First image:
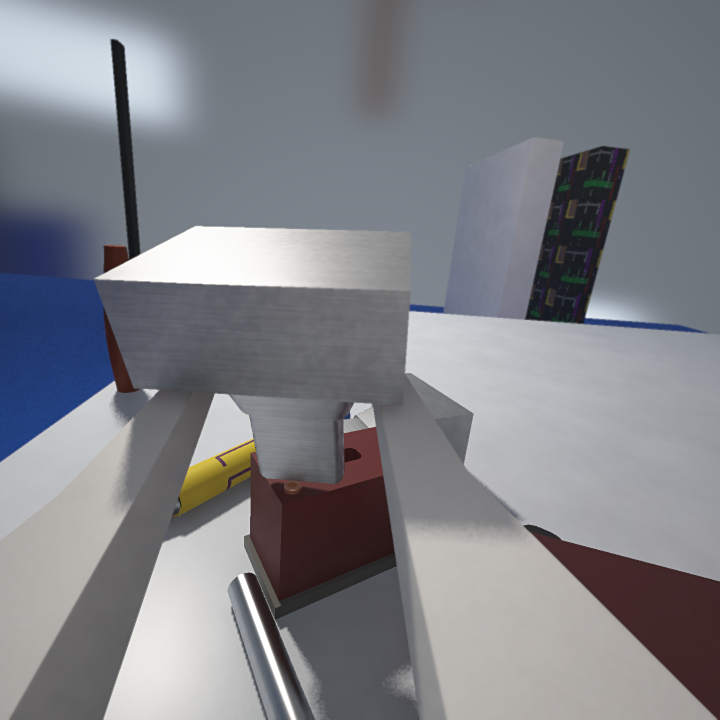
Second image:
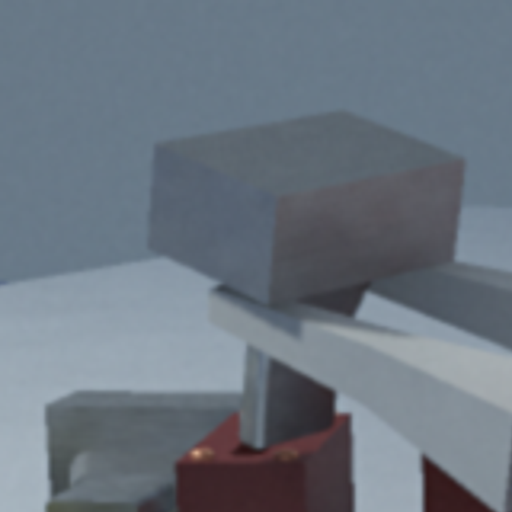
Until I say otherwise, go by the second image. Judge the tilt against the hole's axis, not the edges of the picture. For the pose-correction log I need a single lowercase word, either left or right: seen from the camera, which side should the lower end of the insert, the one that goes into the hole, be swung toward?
right
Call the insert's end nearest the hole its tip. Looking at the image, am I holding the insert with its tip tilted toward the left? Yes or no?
Yes
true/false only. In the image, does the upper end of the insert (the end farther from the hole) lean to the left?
false
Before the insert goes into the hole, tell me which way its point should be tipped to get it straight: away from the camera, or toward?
Toward
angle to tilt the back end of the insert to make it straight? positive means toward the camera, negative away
-13°
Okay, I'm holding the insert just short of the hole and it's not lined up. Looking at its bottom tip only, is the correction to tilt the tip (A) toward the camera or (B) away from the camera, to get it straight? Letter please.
A
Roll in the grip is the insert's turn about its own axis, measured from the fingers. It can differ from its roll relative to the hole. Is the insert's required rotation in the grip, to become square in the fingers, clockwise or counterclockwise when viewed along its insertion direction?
Counterclockwise
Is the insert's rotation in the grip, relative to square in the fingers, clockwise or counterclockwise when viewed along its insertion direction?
Clockwise
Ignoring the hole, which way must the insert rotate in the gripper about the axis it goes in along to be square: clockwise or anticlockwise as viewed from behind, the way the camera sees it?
anticlockwise
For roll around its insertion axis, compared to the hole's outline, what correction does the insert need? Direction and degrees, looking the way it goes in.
Counterclockwise 37°
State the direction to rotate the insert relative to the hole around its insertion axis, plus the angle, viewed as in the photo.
counterclockwise, 37°
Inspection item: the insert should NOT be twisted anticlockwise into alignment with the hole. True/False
False
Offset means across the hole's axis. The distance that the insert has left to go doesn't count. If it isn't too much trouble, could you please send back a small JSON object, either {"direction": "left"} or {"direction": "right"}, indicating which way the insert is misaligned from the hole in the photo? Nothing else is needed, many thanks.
{"direction": "right"}
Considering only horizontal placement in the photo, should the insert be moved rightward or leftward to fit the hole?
It should be moved leftward.
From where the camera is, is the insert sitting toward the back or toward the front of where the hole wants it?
front
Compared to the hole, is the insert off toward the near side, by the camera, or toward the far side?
Toward the near side, 16 mm.
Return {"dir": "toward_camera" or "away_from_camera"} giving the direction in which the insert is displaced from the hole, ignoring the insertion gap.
{"dir": "toward_camera"}
